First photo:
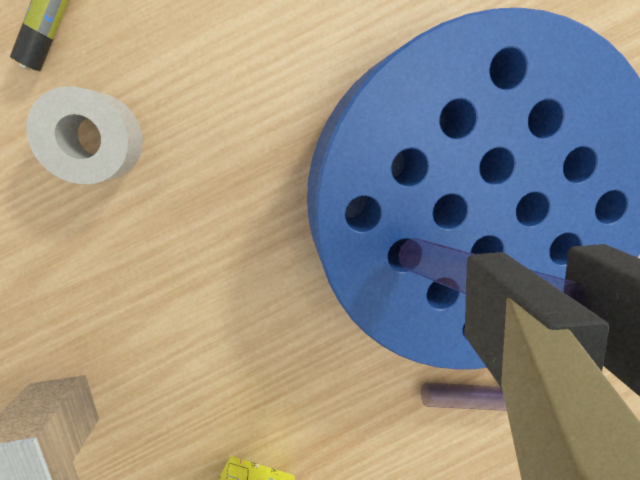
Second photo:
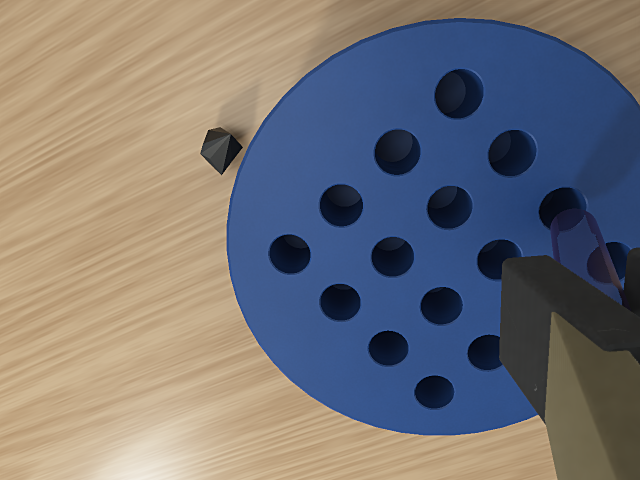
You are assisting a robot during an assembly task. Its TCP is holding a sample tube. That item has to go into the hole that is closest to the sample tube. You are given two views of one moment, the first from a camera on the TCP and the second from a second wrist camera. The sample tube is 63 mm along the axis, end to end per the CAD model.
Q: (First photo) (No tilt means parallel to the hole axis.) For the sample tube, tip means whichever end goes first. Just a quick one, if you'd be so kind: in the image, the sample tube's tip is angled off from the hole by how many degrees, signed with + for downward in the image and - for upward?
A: +3.9°
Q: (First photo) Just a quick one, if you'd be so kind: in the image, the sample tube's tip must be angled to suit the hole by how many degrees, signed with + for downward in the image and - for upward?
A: -3.9°
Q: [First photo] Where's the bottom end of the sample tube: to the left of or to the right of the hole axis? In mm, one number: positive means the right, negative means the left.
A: -0.4
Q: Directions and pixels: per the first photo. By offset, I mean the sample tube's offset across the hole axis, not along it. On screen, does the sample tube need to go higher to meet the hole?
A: No
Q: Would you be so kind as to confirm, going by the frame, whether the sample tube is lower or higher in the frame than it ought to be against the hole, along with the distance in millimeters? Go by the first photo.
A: Higher, 3.5 mm
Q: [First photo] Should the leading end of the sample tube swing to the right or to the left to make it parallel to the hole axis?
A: right
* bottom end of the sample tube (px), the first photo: (411, 253)
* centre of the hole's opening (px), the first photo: (405, 255)
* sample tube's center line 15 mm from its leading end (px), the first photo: (437, 262)
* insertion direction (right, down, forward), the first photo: [-0.11, -0.26, 0.96]
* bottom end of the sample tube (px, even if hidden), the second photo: (573, 227)
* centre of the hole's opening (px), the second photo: (563, 209)
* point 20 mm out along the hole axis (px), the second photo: (590, 227)
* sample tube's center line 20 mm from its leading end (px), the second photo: (579, 251)
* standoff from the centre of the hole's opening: 8.5 mm
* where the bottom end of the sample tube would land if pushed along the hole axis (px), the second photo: (562, 220)
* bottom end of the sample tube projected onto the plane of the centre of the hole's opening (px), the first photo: (404, 247)
